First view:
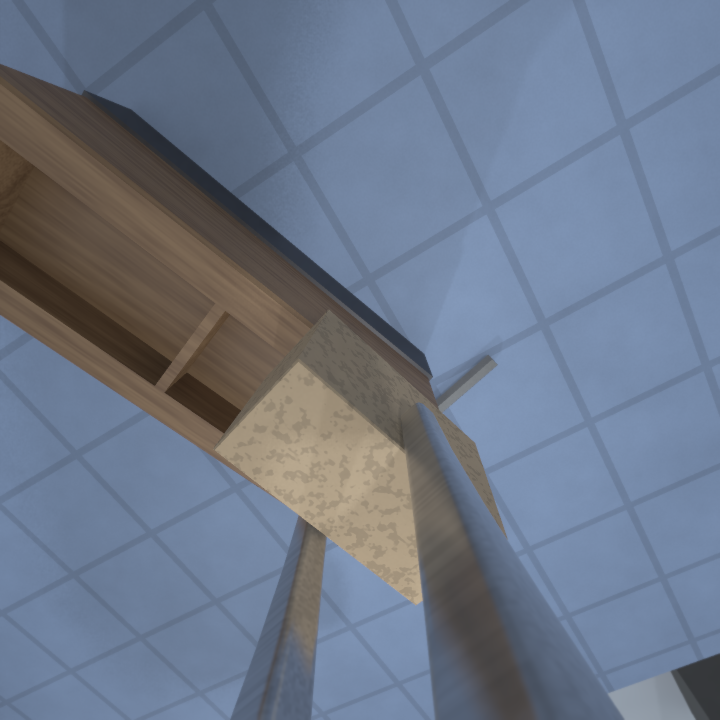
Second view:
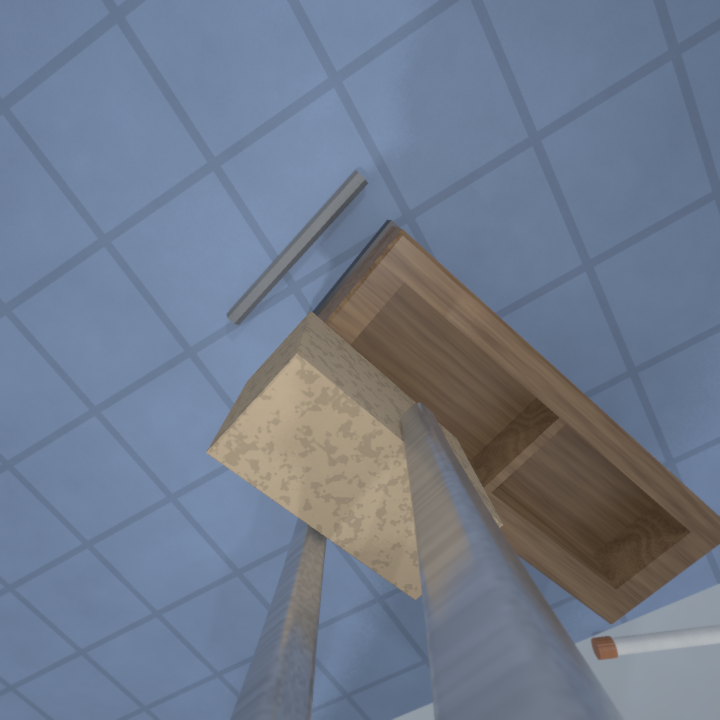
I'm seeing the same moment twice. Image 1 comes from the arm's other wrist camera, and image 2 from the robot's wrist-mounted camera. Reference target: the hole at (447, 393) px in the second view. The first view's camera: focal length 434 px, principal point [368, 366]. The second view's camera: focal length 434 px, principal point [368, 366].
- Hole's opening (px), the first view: [282, 417]
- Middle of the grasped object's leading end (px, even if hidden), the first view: [372, 409]
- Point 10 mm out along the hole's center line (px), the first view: [276, 432]
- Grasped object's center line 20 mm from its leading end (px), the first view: [369, 443]
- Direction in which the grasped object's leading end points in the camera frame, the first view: [0.05, -0.35, 0.94]
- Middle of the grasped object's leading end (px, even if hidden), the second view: [356, 410]
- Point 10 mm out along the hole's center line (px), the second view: [453, 406]
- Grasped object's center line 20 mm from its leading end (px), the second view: [358, 442]
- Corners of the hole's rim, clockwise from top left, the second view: [404, 282], [559, 417], [484, 487], [330, 368]
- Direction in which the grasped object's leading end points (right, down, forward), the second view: [-0.06, -0.32, 0.95]
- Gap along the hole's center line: 3.0 mm
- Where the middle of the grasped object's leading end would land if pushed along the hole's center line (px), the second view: [356, 406]
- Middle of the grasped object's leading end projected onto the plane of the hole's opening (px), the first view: [372, 405]

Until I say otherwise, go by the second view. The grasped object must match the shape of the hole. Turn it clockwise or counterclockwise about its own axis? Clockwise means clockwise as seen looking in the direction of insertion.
Counterclockwise

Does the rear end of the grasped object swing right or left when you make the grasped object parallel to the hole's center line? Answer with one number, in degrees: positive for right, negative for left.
-3

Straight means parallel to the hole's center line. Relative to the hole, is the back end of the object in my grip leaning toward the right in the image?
Yes

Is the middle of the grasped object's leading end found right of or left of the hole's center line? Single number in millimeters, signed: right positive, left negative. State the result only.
-28.1

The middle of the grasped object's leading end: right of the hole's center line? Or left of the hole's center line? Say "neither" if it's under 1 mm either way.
Left

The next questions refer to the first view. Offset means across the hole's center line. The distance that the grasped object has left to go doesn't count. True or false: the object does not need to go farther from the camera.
False

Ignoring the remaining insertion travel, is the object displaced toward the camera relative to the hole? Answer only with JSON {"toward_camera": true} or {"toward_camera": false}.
{"toward_camera": true}

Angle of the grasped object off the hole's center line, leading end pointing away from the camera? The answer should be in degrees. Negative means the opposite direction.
-1

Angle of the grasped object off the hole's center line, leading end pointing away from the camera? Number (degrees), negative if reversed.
-1
